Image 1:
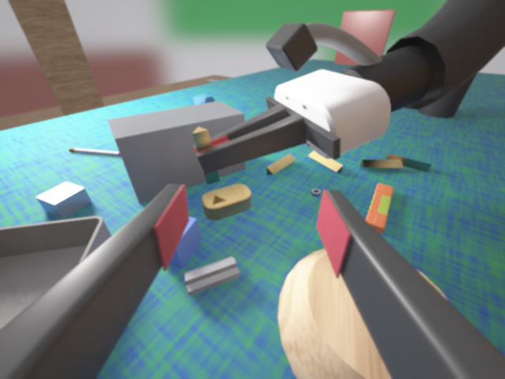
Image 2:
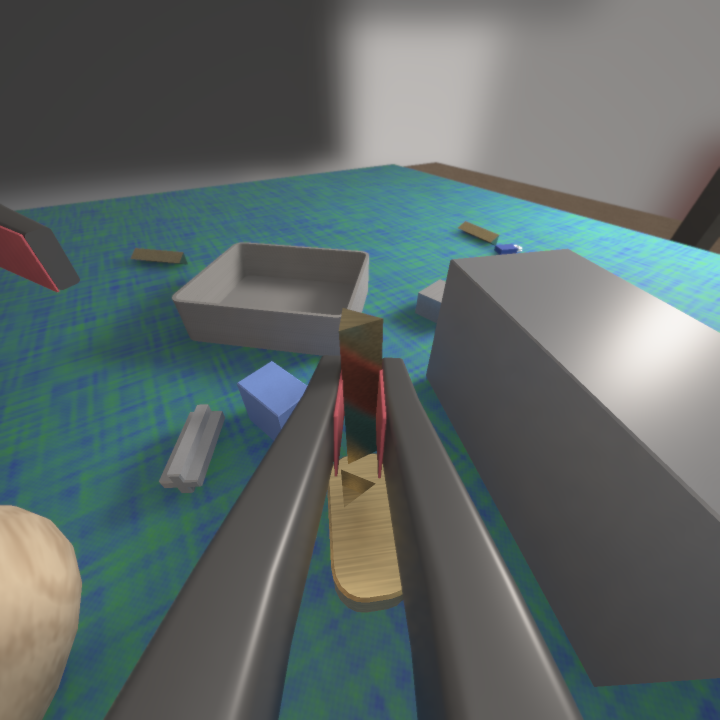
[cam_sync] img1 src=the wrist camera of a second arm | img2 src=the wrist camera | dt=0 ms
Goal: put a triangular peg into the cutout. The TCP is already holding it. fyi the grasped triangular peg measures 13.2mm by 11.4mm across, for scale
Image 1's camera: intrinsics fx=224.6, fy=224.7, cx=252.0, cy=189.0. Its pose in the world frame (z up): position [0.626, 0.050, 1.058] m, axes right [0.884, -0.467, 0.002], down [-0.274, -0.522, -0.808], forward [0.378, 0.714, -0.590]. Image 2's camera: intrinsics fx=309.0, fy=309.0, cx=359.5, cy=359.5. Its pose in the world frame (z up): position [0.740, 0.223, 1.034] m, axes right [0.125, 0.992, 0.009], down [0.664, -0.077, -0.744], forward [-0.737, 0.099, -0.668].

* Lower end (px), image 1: (212, 180)
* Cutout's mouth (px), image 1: (218, 200)
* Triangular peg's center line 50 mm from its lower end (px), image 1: (200, 134)
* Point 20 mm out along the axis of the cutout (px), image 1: (216, 184)
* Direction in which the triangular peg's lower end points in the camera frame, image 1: [0.09, 0.76, 0.64]
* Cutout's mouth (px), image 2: (353, 486)
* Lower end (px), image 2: (359, 449)
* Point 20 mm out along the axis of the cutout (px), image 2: (353, 460)
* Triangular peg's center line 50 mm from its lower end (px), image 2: (355, 332)
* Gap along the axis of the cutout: 23.5 mm
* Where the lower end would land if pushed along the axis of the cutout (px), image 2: (358, 479)
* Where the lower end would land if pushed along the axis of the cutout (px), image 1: (215, 199)
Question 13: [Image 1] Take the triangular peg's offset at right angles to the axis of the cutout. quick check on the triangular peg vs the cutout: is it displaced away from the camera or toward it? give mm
away from the camera, 1.7 mm
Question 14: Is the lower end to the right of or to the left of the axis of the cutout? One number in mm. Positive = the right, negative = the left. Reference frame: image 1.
-3.0
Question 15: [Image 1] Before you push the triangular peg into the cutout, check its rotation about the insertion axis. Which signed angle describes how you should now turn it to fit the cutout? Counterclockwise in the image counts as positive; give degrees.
+9°
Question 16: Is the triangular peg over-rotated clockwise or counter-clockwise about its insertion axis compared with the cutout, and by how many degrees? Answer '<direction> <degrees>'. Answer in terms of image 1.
clockwise 9
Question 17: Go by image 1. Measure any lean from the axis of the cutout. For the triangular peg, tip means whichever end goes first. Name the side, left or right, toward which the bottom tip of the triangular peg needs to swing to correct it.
left
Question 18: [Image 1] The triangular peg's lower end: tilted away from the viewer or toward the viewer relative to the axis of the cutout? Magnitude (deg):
Away, 3°
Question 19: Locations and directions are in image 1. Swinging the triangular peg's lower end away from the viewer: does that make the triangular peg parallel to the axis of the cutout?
No
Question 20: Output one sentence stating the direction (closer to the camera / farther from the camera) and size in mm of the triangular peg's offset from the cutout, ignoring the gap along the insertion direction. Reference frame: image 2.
The triangular peg is 2.7 mm farther from the camera.
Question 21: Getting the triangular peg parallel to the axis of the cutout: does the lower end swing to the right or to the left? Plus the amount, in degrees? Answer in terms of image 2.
Left, 2°
